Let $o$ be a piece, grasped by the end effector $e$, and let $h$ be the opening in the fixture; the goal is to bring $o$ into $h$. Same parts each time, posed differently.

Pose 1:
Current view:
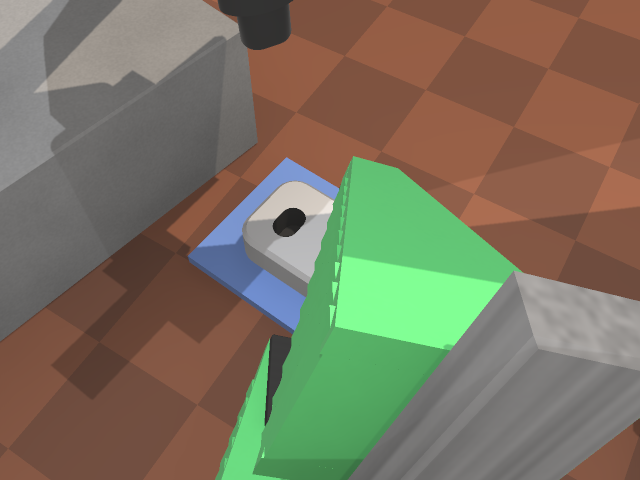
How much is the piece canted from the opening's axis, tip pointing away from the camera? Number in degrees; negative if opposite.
1
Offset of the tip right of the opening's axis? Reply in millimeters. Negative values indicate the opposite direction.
-2.2
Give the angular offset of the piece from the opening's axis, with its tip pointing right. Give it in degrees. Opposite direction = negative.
2
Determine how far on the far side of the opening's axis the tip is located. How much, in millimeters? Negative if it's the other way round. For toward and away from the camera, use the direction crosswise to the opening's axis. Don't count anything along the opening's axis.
-1.3
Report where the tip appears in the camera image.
[266, 35]
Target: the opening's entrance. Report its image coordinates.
[289, 222]

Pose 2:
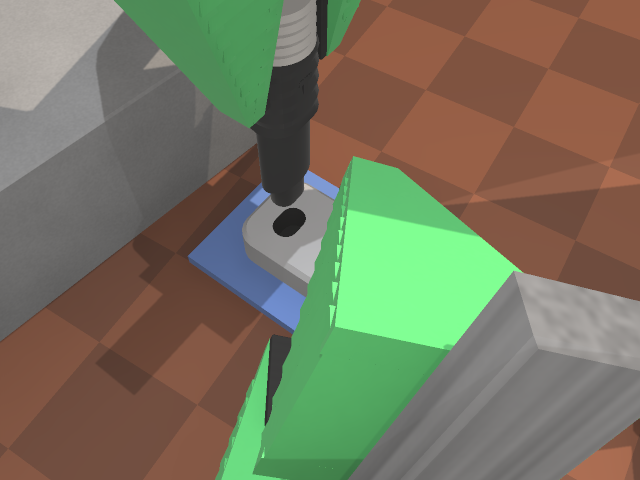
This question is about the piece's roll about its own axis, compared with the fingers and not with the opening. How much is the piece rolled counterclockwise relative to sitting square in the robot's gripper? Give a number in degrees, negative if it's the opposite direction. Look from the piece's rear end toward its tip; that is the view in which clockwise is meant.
0
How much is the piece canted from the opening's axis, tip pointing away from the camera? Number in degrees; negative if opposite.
0
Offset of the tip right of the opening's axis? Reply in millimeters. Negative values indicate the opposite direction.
0.0
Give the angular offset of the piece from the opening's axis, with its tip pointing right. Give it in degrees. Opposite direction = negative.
0
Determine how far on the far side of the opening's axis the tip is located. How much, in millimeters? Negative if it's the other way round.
0.0
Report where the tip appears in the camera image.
[287, 193]
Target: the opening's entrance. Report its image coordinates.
[289, 222]

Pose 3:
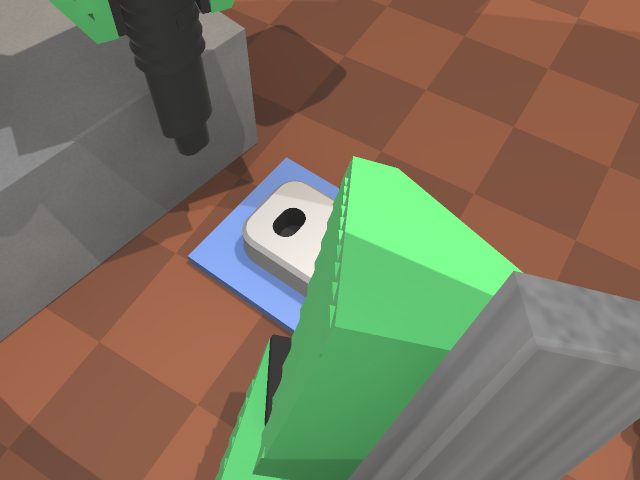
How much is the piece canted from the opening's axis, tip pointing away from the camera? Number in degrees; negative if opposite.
-3
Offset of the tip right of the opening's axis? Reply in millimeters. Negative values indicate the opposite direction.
-21.1
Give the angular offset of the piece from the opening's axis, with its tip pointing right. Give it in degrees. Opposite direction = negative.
1
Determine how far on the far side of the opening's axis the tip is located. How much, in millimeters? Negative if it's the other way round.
18.4
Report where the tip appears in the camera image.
[193, 143]
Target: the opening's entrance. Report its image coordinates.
[289, 222]

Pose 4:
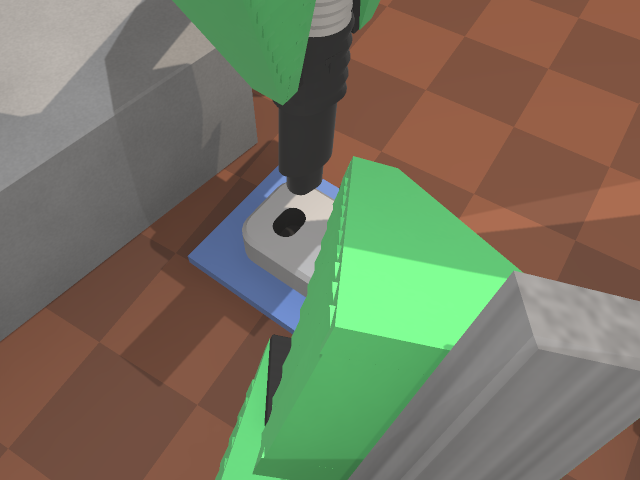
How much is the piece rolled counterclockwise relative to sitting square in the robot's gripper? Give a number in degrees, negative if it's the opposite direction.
-12
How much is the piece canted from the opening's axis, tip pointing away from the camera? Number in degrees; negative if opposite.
-3
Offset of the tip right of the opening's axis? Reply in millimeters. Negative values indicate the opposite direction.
4.2
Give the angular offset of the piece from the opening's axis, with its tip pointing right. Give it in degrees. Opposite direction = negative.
-3
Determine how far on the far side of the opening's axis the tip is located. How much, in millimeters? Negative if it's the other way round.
0.3
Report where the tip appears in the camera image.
[304, 182]
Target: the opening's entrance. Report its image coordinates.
[289, 222]

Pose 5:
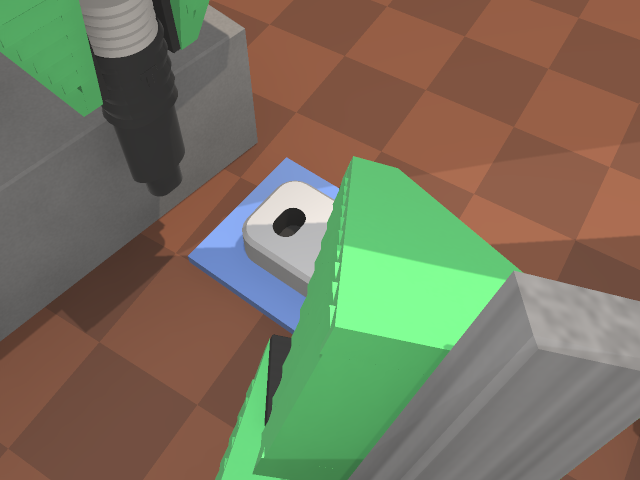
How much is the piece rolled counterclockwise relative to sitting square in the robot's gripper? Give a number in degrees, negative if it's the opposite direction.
0
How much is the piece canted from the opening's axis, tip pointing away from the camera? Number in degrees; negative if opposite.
1
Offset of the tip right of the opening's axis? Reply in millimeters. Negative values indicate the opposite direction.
-28.8
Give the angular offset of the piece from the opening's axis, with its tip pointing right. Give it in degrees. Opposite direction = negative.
-1
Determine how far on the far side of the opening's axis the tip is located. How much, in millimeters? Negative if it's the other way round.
9.4
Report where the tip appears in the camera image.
[165, 183]
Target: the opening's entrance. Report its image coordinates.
[289, 222]
